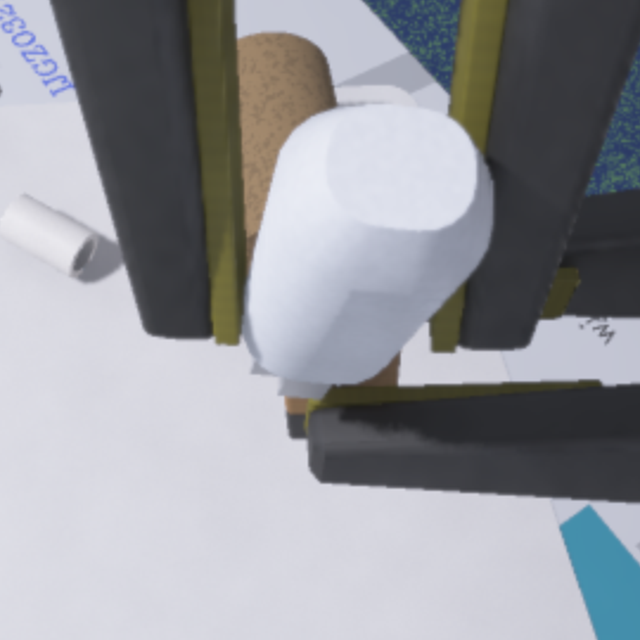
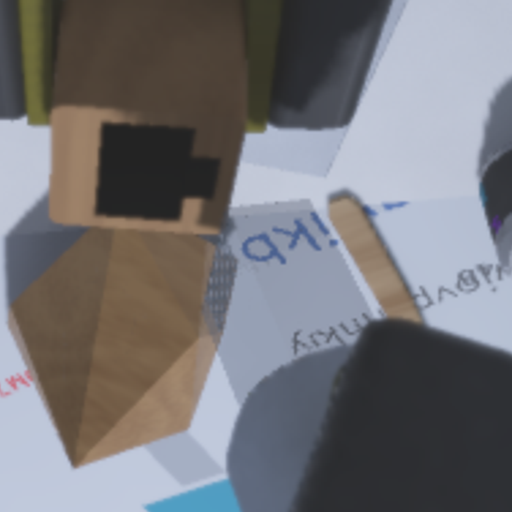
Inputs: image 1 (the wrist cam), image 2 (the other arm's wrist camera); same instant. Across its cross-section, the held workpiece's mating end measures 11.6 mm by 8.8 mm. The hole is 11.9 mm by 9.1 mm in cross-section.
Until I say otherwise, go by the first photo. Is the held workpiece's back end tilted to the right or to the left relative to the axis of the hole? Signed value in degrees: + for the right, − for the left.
8.5
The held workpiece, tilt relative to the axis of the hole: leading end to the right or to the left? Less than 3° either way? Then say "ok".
left
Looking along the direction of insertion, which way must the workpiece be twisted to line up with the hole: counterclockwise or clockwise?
counterclockwise
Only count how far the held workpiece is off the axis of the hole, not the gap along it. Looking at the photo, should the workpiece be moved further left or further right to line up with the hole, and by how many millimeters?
Further right, 4.6 mm
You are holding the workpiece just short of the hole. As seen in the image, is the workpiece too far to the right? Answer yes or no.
No
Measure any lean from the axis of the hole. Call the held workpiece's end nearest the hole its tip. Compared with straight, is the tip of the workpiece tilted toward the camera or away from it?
The tip is tilted 17.0° away from the camera.
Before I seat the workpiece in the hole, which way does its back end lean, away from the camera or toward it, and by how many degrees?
Toward the camera, by 17.0 degrees.
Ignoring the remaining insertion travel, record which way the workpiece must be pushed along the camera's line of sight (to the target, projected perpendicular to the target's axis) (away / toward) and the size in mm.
Away, 8.8 mm
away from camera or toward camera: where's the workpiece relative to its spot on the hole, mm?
toward camera, 8.8 mm
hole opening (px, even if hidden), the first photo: [339, 301]
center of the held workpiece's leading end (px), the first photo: [302, 351]
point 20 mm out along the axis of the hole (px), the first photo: [338, 199]
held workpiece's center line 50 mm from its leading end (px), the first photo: [389, 190]
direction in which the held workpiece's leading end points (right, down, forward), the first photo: [-0.10, 0.19, 0.98]
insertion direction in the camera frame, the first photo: [0.05, 0.47, 0.88]
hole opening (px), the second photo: [142, 174]
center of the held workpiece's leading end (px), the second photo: [252, 254]
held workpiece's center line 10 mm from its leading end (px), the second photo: [298, 357]
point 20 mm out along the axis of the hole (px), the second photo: [131, 415]
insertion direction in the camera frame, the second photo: [0.08, -0.79, 0.61]
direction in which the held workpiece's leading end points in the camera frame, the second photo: [-0.22, -0.67, 0.71]
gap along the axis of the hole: 3.6 mm
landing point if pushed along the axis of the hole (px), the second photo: [251, 216]
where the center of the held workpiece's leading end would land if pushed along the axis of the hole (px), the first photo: [303, 366]
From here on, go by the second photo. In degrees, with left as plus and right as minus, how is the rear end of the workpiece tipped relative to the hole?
-17.5°
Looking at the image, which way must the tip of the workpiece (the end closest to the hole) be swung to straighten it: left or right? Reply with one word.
right
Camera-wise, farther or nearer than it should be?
Farther
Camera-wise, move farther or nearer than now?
Nearer
